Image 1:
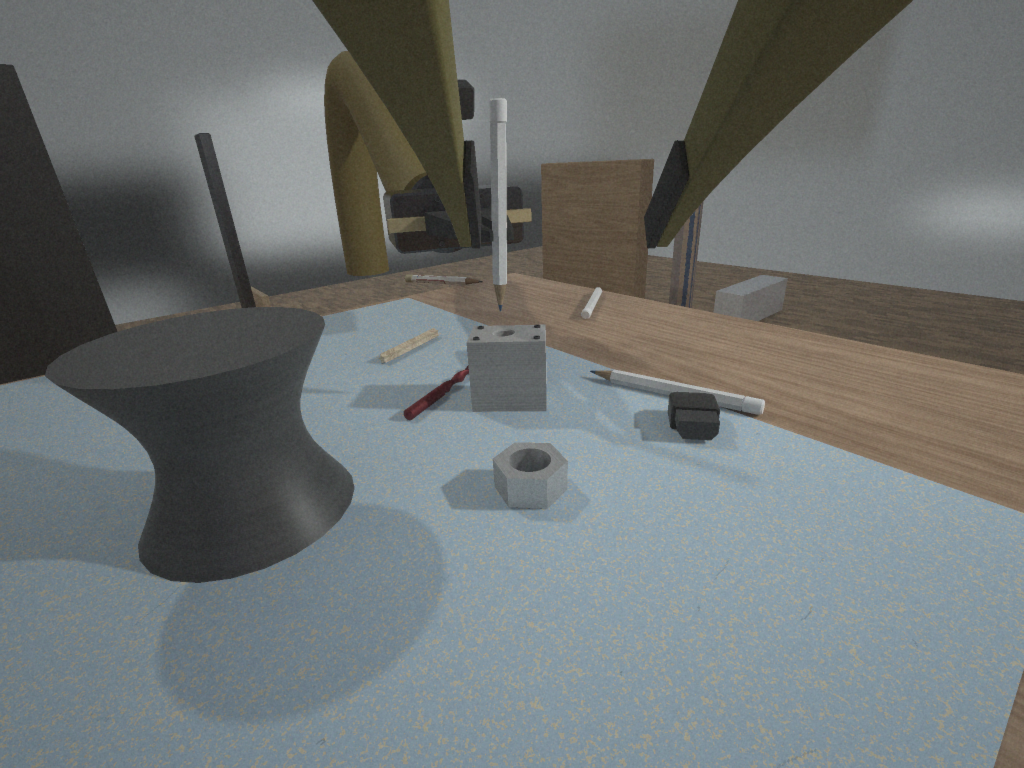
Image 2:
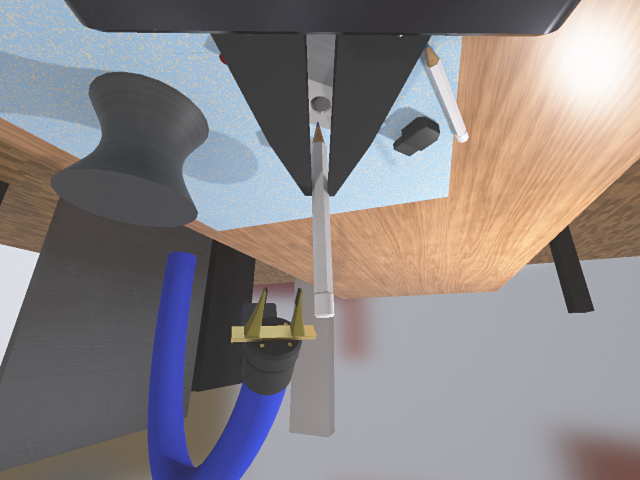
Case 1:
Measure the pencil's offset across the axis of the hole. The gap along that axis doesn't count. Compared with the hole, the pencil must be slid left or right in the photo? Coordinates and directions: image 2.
Right
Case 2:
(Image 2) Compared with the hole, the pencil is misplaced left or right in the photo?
Left
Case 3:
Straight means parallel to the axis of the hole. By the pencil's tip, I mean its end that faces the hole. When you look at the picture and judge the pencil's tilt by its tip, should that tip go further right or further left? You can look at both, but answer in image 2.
The tip should go further right.
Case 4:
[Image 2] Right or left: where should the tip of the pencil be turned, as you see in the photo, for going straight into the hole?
right
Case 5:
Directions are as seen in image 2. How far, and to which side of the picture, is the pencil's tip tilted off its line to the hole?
2.1° to the left
